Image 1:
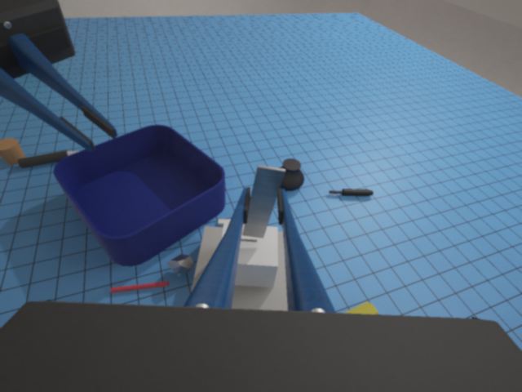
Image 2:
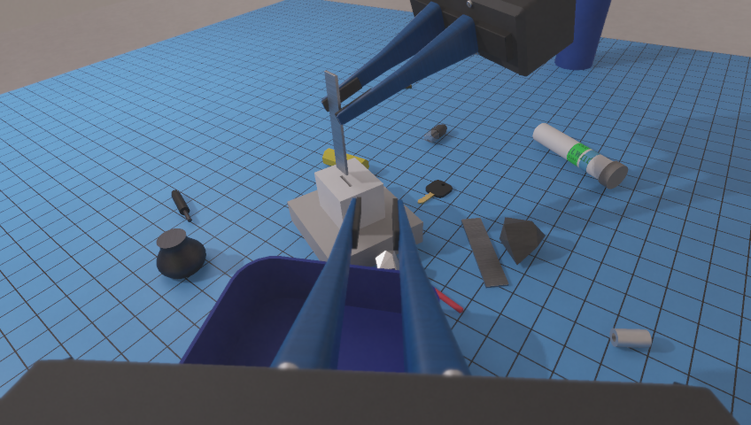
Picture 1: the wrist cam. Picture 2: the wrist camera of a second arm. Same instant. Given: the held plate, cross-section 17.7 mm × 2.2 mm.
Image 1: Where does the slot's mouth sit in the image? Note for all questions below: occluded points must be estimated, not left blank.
(246, 240)

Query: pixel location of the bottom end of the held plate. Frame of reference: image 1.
(252, 236)

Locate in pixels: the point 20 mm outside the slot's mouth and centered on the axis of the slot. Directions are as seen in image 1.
(247, 225)

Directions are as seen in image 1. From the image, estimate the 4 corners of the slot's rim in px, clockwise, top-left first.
(235, 238), (257, 239), (257, 242), (235, 240)

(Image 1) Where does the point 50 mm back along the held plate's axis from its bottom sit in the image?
(263, 197)

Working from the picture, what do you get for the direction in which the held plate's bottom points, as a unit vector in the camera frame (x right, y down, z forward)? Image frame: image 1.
[-0.17, 0.64, 0.75]

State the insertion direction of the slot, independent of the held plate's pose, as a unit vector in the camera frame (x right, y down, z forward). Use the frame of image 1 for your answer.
[-0.07, 0.69, 0.72]

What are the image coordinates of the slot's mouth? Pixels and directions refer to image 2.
(346, 181)

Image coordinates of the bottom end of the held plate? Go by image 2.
(342, 171)

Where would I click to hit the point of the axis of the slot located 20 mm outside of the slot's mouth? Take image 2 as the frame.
(343, 160)

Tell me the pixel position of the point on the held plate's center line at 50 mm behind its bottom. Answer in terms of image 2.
(335, 111)

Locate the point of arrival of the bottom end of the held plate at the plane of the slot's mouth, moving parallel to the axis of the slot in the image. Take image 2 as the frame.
(343, 178)

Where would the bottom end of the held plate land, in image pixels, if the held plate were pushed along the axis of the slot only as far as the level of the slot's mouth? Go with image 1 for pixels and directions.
(252, 240)

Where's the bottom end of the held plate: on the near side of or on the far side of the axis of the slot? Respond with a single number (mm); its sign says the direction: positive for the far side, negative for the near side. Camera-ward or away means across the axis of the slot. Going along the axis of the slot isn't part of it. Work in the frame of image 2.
+4.7

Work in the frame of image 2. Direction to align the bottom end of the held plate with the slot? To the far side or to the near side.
near side

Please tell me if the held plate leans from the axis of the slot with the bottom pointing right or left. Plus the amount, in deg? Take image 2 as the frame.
left, 1°

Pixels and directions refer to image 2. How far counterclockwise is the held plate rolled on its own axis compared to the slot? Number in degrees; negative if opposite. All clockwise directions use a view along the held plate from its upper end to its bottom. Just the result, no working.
0

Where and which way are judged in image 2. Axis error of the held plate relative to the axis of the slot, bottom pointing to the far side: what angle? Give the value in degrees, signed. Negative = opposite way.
-6

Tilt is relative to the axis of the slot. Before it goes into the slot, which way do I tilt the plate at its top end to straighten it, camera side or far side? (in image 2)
Camera side

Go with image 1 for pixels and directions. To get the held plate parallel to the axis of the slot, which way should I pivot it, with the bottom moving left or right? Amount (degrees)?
right, 6°

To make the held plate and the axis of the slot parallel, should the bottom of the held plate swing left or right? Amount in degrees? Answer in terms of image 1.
right, 6°
